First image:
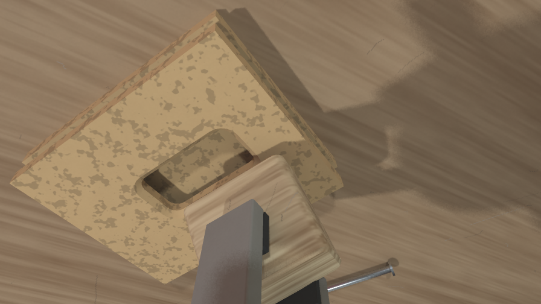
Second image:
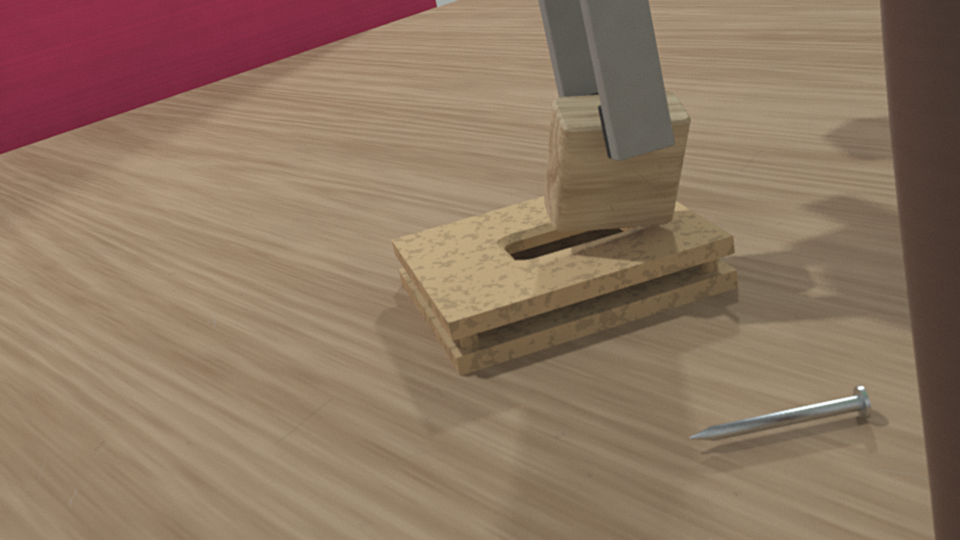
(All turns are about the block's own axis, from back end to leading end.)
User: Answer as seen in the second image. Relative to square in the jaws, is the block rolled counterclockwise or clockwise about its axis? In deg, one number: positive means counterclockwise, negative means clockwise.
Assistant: -6.2
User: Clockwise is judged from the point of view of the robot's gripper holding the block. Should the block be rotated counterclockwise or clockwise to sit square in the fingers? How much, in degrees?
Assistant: Counterclockwise, 6.2°
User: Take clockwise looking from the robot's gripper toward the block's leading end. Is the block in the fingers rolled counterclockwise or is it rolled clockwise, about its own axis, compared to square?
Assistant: Clockwise
